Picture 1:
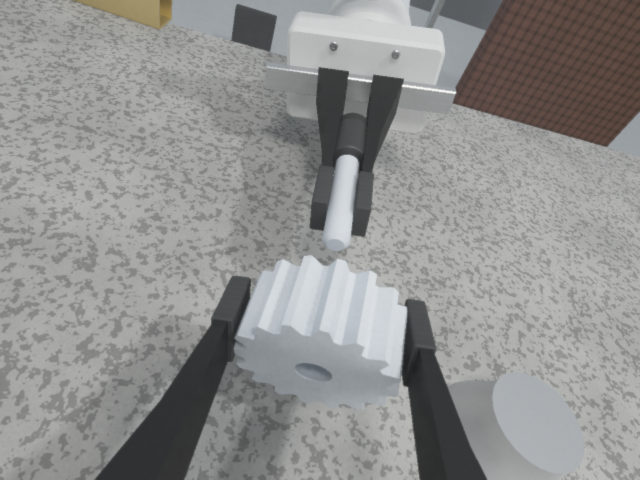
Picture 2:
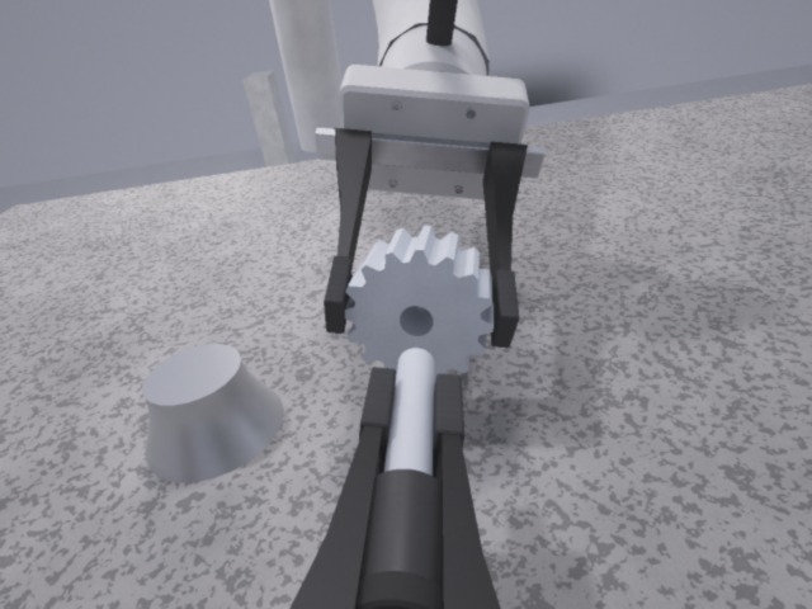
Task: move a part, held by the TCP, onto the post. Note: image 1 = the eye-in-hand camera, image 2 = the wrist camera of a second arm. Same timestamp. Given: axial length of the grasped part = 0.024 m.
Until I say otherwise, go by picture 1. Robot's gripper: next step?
Tilt the part's back end 5° right, pivoting on its leading end. Shift the part 1.1 mm left and 1.6 mm closer to the camera. Then push it straight on.
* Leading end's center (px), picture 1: [329, 306]
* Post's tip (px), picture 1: [335, 245]
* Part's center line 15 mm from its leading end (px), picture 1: [319, 346]
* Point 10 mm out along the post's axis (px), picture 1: [332, 265]
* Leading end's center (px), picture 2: [416, 321]
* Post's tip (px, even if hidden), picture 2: [416, 360]
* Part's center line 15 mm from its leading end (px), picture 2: [421, 301]
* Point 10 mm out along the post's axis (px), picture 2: [418, 342]
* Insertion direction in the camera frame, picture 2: [-0.06, 0.46, -0.89]
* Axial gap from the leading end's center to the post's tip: 26.3 mm
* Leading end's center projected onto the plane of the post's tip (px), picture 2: [412, 364]
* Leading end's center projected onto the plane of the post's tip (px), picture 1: [337, 248]
